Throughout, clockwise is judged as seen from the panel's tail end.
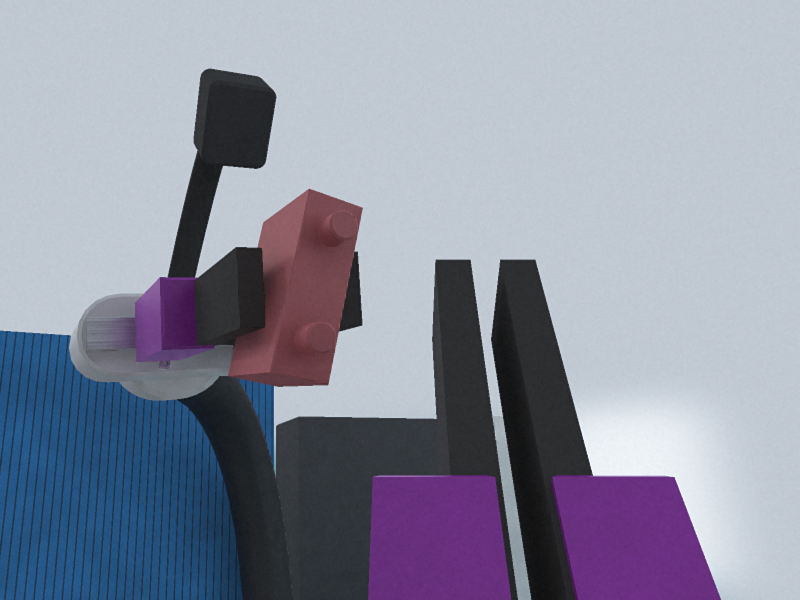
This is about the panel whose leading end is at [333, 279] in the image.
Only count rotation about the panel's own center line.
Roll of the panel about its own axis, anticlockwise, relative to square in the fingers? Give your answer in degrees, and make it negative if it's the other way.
+15
